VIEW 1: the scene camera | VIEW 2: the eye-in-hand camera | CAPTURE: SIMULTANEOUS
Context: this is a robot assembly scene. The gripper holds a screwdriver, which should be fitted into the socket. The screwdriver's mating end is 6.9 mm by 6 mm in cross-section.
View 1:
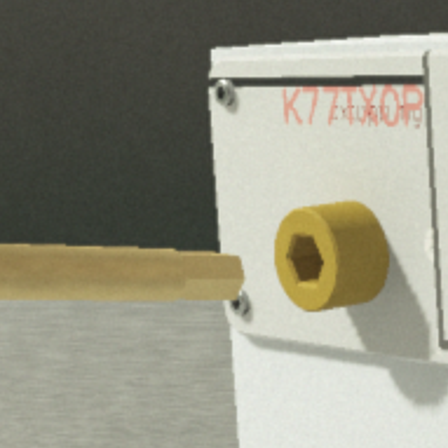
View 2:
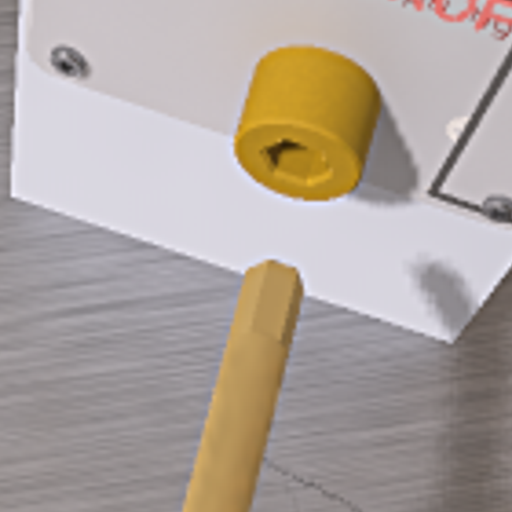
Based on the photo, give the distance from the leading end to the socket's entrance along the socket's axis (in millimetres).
13 mm
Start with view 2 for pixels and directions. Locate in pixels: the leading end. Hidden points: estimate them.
(276, 276)
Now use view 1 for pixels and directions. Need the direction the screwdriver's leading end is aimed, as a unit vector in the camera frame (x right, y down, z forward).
[0.73, 0.03, 0.68]
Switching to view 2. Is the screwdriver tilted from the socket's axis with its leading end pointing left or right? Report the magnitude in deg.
left, 1 degree
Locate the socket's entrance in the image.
(296, 163)
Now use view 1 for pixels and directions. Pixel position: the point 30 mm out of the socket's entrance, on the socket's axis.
(121, 291)
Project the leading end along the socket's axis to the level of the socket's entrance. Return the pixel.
(310, 263)
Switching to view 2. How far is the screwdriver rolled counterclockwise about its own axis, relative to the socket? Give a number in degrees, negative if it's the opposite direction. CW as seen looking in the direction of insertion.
-3
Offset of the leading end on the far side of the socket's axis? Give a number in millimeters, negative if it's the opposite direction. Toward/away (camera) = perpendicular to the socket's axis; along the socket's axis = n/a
0
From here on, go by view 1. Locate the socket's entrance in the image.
(304, 260)
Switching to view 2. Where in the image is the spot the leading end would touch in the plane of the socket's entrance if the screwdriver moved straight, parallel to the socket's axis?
(307, 169)
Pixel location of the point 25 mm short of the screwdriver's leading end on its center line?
(226, 471)
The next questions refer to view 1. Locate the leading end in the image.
(232, 276)
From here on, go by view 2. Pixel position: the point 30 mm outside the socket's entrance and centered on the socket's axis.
(226, 409)
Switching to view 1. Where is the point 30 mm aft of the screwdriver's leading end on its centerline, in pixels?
(37, 272)
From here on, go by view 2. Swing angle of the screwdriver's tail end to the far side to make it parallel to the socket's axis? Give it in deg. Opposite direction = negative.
+9
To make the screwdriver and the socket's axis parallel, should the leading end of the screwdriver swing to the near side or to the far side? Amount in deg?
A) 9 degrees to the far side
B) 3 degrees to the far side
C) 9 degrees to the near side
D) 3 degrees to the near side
C
